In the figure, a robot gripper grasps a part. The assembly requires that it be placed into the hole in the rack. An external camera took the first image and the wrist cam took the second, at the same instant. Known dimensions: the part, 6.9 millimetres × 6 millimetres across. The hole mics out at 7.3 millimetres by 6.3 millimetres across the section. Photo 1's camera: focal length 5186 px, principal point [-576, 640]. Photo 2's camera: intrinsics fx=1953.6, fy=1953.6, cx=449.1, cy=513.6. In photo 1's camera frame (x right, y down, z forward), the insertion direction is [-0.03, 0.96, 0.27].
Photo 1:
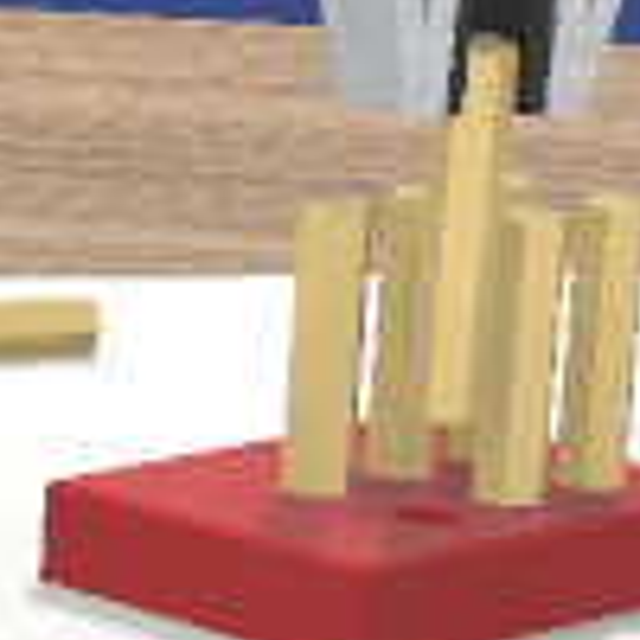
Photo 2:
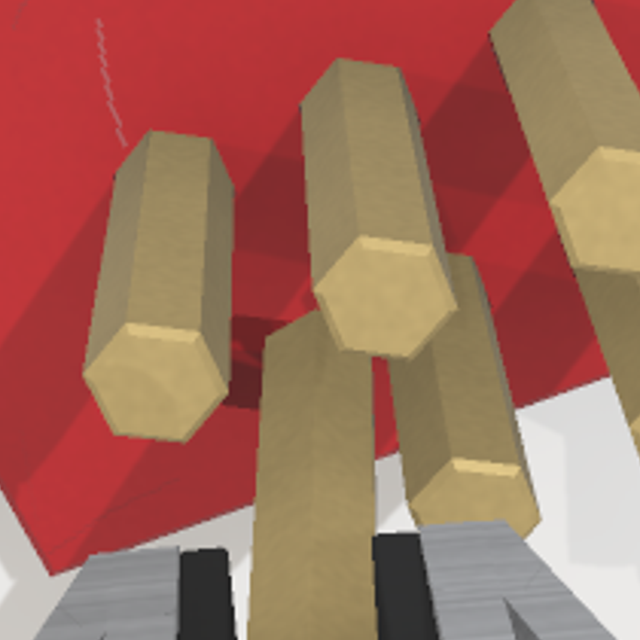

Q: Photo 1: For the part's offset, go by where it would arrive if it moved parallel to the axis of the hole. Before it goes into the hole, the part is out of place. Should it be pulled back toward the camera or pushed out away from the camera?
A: Pulled back
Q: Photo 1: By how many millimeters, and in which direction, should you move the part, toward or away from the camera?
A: 5.5 mm toward the camera
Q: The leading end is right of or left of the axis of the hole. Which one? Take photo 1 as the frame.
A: Right
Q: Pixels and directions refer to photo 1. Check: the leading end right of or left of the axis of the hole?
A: Right
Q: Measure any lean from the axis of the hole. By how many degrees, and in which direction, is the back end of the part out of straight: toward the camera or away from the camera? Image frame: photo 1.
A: 5.6°, toward the camera
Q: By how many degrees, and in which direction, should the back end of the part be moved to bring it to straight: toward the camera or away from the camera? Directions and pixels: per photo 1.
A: 5.6°, away from the camera
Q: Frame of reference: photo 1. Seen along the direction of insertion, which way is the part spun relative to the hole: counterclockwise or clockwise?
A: It's spun clockwise.
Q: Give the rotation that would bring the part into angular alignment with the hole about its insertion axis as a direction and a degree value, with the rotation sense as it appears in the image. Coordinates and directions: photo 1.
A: anticlockwise 17.9 deg
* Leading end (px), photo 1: [443, 416]
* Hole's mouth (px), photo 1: [423, 515]
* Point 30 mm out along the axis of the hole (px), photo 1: [451, 184]
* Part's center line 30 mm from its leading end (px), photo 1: [474, 92]
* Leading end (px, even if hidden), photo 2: [319, 357]
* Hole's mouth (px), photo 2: [258, 364]
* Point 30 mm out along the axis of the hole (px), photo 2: [259, 636]
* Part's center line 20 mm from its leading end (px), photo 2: [316, 568]
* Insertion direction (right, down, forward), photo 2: [-0.09, -0.51, 0.86]
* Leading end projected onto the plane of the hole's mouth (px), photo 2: [315, 300]
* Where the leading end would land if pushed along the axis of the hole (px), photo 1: [436, 502]
